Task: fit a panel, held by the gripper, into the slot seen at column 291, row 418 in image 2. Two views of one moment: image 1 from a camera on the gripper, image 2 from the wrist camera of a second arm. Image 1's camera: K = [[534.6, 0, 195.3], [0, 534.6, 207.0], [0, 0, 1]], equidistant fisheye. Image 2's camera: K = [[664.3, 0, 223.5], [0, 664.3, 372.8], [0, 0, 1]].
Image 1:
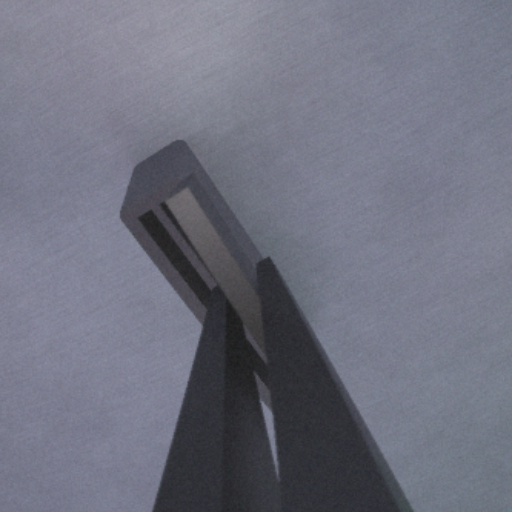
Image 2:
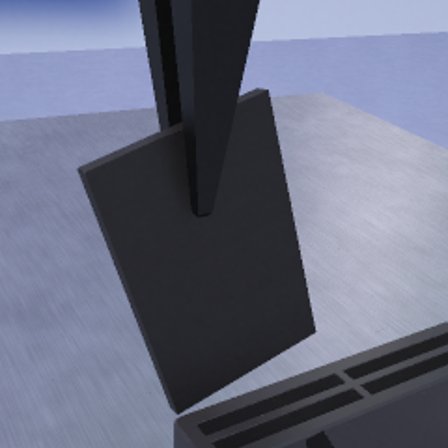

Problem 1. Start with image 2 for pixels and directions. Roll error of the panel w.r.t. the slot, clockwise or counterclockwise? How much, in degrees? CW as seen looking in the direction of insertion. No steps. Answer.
0 degrees

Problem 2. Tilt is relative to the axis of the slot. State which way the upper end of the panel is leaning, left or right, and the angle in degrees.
Left, 17 degrees

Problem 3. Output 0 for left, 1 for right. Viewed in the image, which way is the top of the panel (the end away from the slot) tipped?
0

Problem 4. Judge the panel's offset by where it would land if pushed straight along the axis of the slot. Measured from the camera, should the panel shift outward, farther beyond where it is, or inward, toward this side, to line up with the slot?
Inward

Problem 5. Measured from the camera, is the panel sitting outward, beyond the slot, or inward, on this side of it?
Outward

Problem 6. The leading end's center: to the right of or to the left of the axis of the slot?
left

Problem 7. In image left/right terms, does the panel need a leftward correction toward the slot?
No

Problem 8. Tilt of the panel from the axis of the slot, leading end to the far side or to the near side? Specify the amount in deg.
far side, 3 degrees

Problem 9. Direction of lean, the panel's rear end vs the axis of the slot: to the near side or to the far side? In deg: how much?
near side, 3 degrees

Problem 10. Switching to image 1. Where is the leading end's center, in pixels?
[230, 244]

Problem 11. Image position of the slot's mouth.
[187, 272]

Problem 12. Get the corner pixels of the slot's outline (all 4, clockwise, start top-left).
[137, 218], [151, 209], [233, 321], [220, 328]

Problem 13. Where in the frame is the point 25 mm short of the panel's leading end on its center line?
[234, 255]

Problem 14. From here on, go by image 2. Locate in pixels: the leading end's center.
[245, 369]

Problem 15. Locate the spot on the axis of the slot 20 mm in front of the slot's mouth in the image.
[297, 378]

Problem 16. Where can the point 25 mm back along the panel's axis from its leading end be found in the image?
[230, 318]

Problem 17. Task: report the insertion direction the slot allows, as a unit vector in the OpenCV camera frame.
[-0.05, 0.80, 0.60]

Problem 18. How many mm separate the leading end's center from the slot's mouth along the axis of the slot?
10 mm

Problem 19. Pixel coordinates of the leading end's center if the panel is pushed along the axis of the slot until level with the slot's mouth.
[243, 387]

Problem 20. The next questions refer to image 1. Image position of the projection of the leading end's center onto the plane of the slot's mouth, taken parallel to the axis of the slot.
[228, 235]
